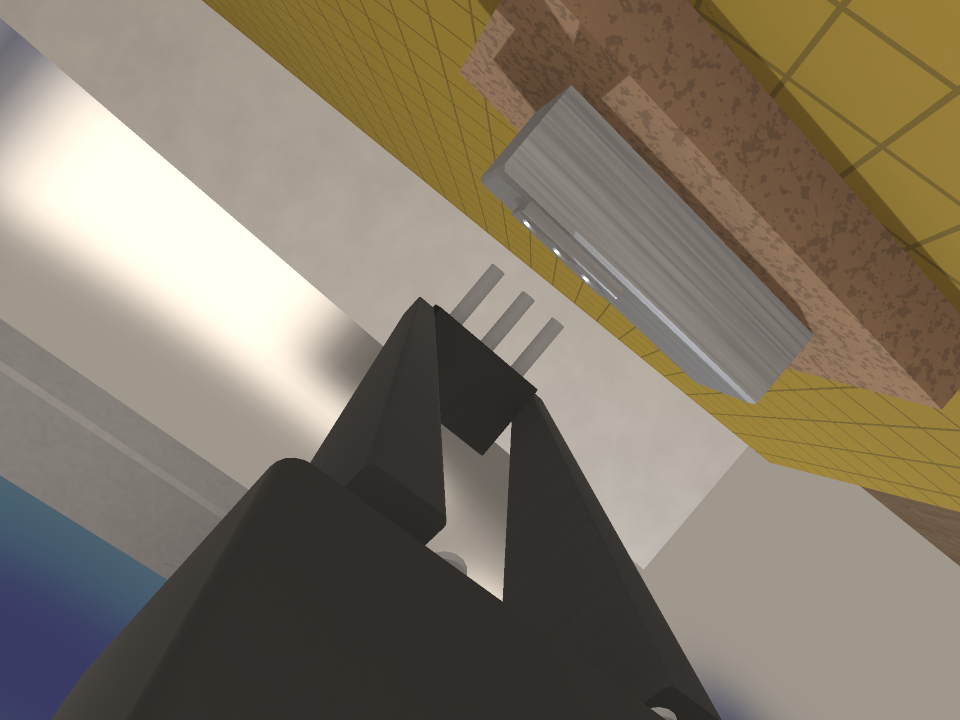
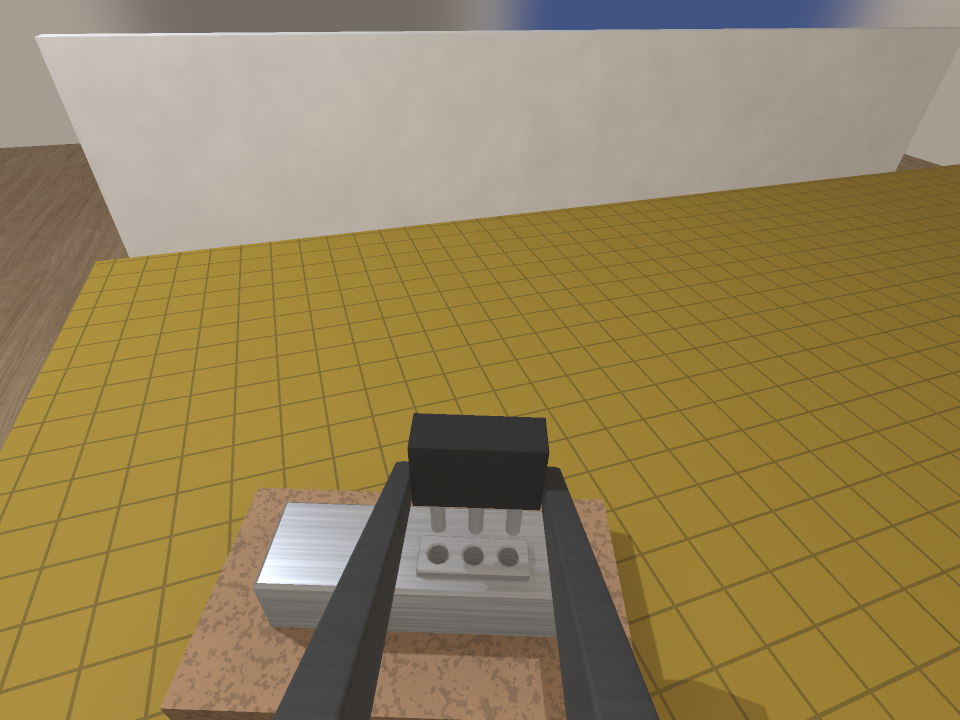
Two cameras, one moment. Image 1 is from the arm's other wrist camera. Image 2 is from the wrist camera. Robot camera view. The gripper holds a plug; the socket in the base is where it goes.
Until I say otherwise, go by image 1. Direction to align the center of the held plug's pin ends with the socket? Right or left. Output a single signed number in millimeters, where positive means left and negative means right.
-0.4
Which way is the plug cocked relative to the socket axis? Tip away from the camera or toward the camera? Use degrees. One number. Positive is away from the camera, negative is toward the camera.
0
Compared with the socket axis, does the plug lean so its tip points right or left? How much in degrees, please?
0 deg
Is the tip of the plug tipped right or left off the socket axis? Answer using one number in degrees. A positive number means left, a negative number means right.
0
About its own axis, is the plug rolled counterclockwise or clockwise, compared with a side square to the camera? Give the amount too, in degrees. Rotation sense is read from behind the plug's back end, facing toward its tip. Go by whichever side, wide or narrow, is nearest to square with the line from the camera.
clockwise, 14 deg
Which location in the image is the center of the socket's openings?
x=563, y=256
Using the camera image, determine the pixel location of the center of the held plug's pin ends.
x=528, y=296
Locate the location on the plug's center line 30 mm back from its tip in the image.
x=462, y=374
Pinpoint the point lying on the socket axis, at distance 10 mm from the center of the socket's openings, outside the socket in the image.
x=541, y=282
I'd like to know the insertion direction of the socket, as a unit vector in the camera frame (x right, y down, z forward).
[0.64, -0.76, 0.00]
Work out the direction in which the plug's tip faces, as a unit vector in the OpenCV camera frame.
[0.64, -0.76, 0.00]
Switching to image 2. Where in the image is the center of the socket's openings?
x=473, y=554
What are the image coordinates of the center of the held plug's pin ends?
x=475, y=527
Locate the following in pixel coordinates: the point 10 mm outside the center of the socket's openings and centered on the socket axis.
x=474, y=537
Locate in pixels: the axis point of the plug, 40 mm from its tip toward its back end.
x=478, y=442
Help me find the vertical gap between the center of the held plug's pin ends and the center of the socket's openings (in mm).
15.3 mm
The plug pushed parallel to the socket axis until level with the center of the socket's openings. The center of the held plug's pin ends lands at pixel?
x=474, y=554
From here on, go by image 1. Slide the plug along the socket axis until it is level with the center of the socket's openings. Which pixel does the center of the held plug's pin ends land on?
x=562, y=255
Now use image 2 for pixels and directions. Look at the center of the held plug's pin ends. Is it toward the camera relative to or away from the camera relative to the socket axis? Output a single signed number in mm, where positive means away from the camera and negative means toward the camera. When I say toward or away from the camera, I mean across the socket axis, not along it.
0.0
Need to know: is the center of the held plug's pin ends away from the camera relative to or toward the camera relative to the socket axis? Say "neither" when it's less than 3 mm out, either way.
neither
